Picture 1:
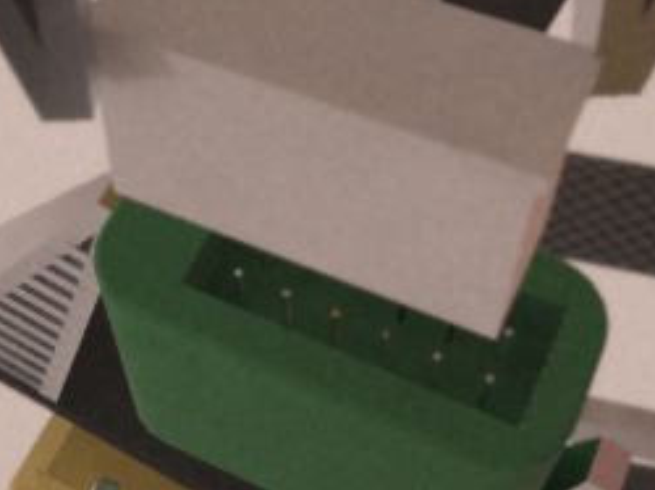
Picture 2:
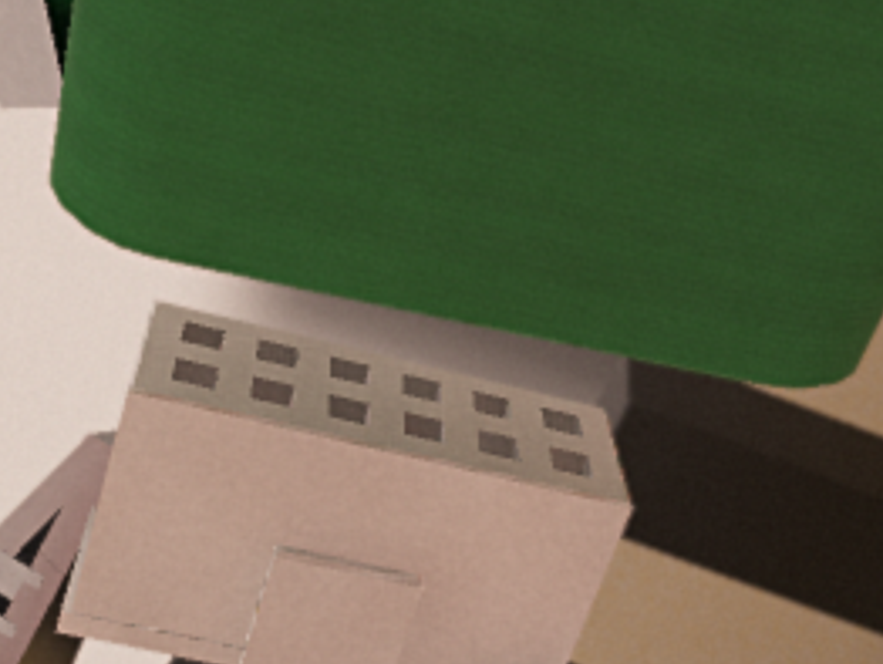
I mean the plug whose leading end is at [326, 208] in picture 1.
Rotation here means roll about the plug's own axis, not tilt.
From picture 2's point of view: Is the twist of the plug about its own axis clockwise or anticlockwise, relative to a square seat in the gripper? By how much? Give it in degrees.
28° anticlockwise

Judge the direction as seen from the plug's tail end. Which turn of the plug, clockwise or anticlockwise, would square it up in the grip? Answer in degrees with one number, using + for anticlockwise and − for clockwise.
28

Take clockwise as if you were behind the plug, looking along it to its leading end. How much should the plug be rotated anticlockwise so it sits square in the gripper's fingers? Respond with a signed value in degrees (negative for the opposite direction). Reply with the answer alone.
28

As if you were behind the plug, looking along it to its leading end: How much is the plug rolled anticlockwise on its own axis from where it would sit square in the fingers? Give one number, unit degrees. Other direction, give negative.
-28
